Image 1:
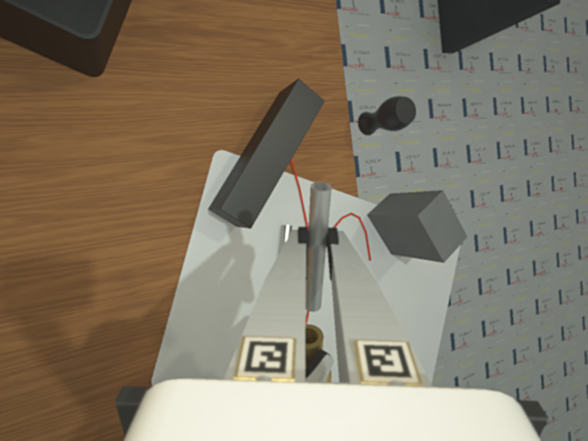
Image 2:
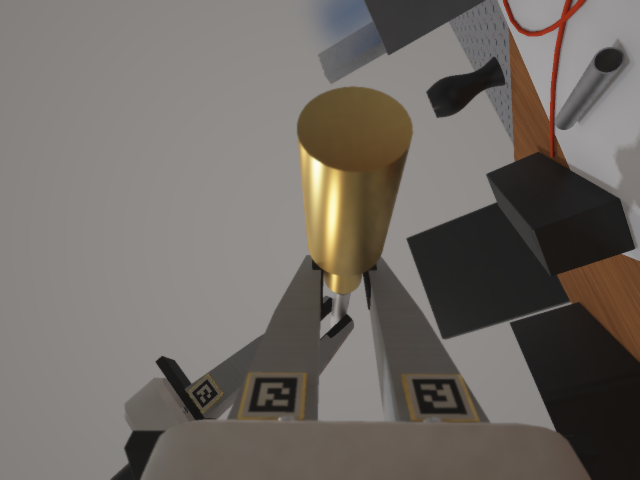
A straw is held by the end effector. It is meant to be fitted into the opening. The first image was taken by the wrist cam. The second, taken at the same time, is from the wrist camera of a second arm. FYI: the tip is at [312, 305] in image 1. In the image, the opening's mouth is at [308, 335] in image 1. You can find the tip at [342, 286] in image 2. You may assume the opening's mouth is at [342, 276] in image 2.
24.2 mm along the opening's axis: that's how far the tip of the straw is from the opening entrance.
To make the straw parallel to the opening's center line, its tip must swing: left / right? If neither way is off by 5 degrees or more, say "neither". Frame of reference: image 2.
neither
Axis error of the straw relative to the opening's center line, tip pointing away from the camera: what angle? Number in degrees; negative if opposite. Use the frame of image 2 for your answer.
-2
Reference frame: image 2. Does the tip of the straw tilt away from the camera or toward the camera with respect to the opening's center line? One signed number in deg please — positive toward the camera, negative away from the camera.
2
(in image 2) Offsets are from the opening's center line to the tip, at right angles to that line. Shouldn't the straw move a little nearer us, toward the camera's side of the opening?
Yes
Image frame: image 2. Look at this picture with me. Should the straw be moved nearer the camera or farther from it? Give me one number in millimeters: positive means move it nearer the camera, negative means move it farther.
+4.1 mm
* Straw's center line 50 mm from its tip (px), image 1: [317, 239]
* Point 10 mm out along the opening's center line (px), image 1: [308, 325]
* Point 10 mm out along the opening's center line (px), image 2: [342, 283]
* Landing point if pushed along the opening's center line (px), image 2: [344, 269]
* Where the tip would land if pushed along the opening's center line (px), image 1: [311, 332]
